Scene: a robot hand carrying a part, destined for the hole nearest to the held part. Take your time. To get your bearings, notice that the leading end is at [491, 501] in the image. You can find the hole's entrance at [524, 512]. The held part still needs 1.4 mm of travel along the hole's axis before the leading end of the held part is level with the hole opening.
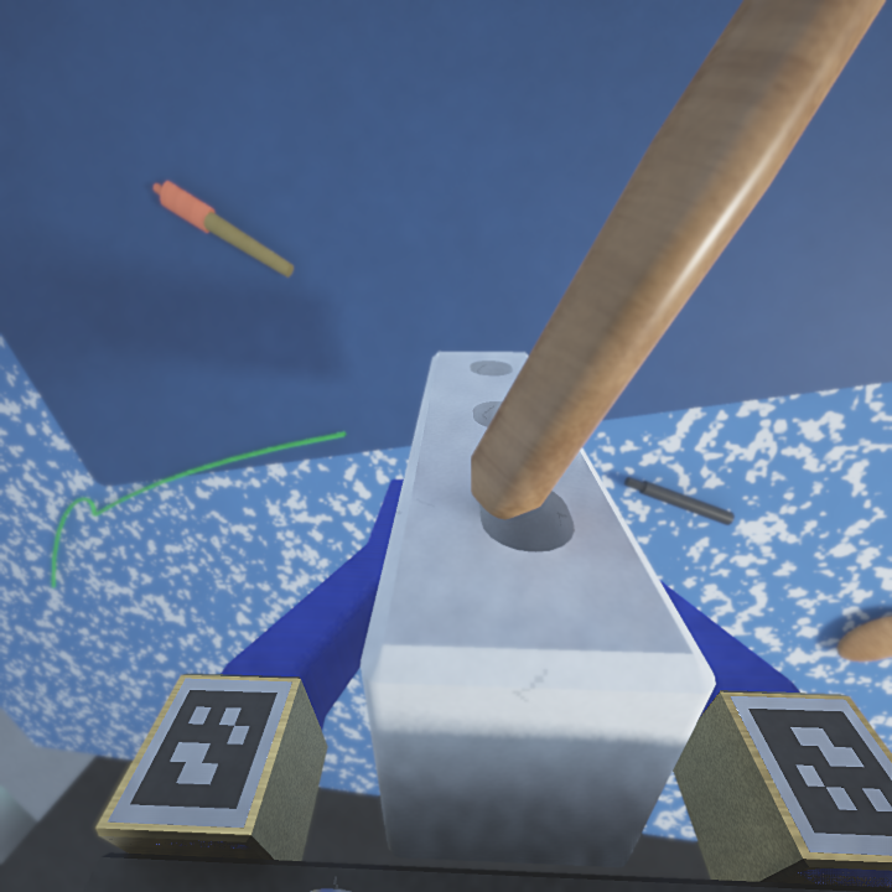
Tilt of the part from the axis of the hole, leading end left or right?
left

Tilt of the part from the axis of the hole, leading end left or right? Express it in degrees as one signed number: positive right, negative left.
-25

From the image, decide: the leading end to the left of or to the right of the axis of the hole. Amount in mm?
5 mm left

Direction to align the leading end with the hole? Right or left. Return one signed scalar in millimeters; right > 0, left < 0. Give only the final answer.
+5

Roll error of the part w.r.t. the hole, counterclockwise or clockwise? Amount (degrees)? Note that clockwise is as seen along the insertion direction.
42° counterclockwise

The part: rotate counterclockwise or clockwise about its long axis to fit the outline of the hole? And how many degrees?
42° clockwise

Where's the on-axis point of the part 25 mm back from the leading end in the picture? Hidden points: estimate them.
[601, 328]

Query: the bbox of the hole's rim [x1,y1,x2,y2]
[479, 482, 574, 551]

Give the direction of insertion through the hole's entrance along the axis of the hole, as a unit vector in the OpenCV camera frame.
[0.00, 0.89, 0.46]

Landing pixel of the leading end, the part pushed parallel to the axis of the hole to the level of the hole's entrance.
[490, 510]

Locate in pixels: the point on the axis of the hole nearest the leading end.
[525, 504]
